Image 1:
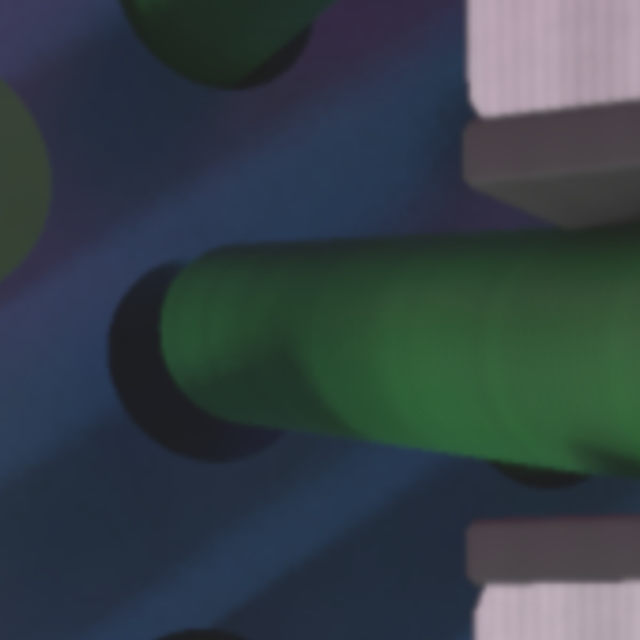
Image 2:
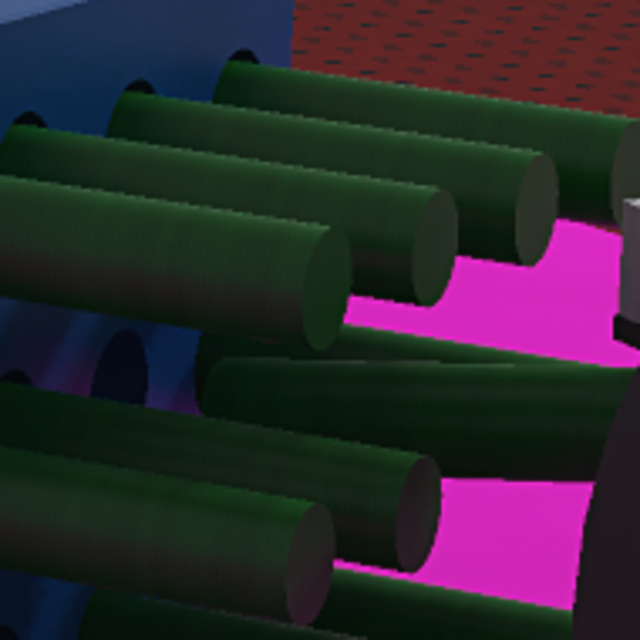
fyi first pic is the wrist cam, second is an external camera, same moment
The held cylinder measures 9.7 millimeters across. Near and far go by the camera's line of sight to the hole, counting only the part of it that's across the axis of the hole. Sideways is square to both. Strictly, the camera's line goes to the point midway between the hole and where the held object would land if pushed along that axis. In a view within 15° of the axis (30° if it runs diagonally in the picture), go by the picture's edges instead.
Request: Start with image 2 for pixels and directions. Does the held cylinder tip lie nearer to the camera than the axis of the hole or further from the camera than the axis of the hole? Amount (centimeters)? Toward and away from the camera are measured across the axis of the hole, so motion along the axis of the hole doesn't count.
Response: 0.09 cm further

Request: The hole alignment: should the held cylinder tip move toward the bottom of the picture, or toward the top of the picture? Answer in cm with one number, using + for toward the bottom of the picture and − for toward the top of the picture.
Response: +0.02

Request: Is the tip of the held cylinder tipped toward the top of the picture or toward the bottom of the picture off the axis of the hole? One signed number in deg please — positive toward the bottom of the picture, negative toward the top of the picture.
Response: +7

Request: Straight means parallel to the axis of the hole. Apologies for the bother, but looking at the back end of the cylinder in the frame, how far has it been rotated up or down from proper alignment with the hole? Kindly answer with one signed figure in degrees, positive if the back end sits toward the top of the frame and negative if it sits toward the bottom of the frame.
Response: +7°

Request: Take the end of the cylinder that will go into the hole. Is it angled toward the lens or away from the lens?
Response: Away from the lens

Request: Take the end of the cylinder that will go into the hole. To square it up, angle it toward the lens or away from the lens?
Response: Toward the lens

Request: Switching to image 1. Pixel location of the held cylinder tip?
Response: [247, 334]

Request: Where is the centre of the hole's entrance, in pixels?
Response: [210, 359]

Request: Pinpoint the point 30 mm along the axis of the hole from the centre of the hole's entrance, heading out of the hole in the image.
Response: [398, 275]

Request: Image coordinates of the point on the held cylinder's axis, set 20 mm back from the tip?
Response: [408, 341]

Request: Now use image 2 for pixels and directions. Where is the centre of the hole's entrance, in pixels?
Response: [118, 398]

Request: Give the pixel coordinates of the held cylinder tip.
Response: [227, 414]

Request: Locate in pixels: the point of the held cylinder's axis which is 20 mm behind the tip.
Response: [436, 420]

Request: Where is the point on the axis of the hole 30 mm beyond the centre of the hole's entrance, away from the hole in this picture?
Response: [441, 454]

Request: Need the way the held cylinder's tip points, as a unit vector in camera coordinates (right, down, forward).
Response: [-0.80, 0.06, 0.60]

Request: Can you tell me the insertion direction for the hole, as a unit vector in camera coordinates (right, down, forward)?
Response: [-0.85, -0.08, 0.53]

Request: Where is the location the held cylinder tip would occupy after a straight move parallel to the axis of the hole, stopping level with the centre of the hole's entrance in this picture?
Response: [122, 396]

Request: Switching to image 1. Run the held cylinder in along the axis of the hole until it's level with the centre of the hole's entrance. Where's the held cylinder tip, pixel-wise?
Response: [195, 357]

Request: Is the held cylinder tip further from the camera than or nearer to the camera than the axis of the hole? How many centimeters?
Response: 0.08 cm nearer

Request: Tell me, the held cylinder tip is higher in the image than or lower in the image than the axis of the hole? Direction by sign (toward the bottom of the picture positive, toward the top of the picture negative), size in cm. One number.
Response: -0.04
